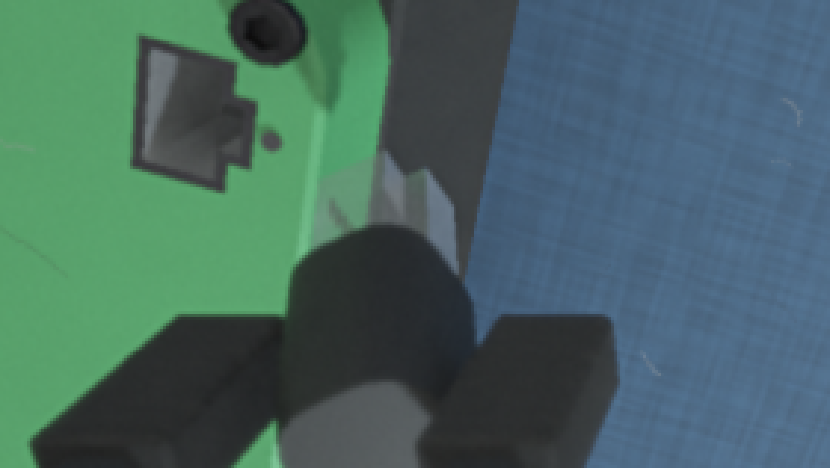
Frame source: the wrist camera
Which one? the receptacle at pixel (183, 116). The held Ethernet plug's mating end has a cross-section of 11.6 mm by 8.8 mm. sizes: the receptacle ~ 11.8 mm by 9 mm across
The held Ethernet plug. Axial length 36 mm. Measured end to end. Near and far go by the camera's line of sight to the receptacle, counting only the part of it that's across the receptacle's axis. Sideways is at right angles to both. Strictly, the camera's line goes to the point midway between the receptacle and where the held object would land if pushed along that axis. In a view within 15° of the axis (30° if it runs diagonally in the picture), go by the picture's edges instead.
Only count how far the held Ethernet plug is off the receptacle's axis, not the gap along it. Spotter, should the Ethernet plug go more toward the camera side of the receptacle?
No
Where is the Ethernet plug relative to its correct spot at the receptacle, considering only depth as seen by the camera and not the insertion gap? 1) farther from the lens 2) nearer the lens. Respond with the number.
2
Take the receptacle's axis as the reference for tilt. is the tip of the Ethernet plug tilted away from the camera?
yes
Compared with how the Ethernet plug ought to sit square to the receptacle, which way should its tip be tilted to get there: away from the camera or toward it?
Toward it
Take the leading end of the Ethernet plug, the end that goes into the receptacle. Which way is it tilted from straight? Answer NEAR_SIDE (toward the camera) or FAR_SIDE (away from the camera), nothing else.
FAR_SIDE
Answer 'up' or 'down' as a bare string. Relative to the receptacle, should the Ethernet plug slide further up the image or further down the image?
up
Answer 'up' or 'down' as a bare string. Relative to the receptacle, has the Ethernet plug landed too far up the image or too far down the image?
down
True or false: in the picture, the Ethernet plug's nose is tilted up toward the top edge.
True
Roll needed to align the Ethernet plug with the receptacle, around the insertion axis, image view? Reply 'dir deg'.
cw 37
